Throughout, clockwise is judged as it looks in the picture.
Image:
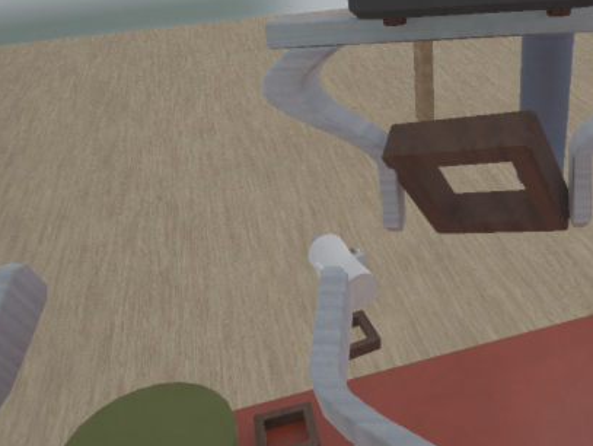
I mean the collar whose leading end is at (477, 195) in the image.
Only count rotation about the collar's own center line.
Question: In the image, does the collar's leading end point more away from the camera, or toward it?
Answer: toward
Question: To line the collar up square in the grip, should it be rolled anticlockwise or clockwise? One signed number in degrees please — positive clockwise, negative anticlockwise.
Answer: +17
